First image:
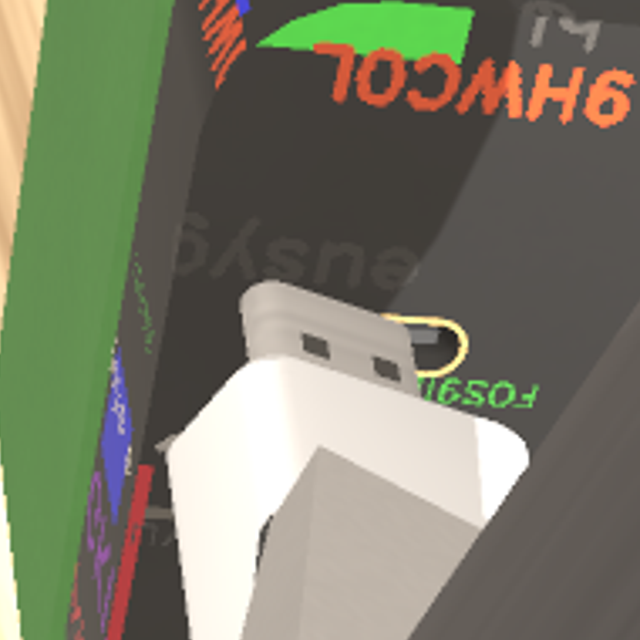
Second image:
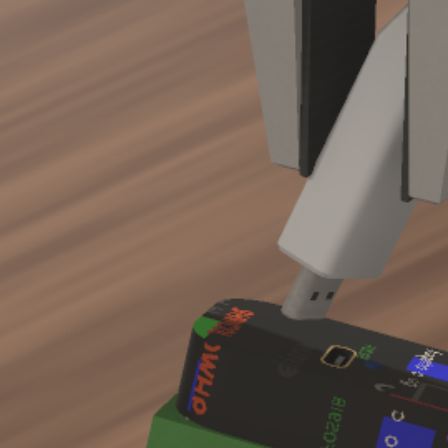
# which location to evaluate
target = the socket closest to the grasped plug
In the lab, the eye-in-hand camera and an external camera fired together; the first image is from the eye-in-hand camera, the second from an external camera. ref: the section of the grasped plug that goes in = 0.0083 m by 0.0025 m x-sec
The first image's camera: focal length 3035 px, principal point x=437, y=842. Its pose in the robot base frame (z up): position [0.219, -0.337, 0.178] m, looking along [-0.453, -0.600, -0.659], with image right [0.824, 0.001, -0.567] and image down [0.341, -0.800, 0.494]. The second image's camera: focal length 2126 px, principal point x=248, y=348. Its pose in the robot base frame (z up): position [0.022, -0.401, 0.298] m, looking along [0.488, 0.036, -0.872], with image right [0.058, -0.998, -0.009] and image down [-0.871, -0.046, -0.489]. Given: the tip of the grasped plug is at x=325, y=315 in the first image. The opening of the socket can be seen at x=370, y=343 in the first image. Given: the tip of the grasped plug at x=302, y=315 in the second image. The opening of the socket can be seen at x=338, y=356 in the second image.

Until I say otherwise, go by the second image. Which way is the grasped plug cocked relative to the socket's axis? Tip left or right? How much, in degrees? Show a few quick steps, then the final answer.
Tip at x=302, y=315
20 mm back along its center line: x=376, y=164
If it were straight, that would be at x=341, y=151
The difference has a component of 37.1 px right
At about 8.71 px/mm, that's 37.1 / 8.71 = 4.3 mm
Its back end leans asin(4.3 / 20) = 12° that way, so its tip points left
Answer: left, 12 degrees
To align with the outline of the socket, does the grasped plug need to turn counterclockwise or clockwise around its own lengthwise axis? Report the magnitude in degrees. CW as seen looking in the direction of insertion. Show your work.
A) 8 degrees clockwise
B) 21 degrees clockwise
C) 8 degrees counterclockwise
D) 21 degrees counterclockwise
Across its tip, its midline runs from x=294, y=310 to x=310, y=320
Matched to the socket, that would run from x=292, y=310 to x=311, y=320
So it's rolled about 21° clockwise
Answer: D
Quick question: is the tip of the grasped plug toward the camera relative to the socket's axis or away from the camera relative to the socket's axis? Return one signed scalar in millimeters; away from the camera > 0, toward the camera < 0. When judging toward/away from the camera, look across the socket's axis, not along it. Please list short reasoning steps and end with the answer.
The second image: tip at x=302, y=315, socket at x=338, y=356
The first image: tip at x=325, y=315, socket at x=370, y=343
Let g be the gap along the axis, d the offset away from the second image's camera, and s the offset to the right in the second image
s ≈ -5.4 mm
In the second image it looks 3.7 mm out along the axis: 0.96 g + 0.27 d = 3.7
In the first image it looks -1.6 mm across the axis (right is positive): 0.97 d - 0.26 s = -1.6
Solving: g = 4.7 mm, d = -3.1 mm
Answer: -3.1
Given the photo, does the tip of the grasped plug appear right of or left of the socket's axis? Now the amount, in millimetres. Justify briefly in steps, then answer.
Tip at x=302, y=315, socket at x=338, y=356
Gap along the axis ≈ 4.8 mm
Pushed straight in, it lands at x=293, y=353
Its miss has a component of 45.3 px left
Scale that way ≈ 8.43 px/mm
Offset = 45.3 / 8.43 = 5.4 mm
Answer: left, 5.4 mm
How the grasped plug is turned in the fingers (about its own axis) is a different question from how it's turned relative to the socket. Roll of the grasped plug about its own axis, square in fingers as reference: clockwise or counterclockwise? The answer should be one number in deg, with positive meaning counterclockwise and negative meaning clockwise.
0
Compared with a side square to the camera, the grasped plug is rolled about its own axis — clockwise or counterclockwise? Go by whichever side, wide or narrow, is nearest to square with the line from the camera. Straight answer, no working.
clockwise
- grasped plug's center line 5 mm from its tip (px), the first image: x=340, y=405
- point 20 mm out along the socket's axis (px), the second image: x=378, y=196
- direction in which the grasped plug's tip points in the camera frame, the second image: [-0.42, 0.86, 0.28]
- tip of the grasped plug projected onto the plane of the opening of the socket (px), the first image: x=309, y=249
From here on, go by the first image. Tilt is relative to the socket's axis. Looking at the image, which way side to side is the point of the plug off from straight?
Right
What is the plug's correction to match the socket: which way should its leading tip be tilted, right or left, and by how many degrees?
Left, 3 degrees
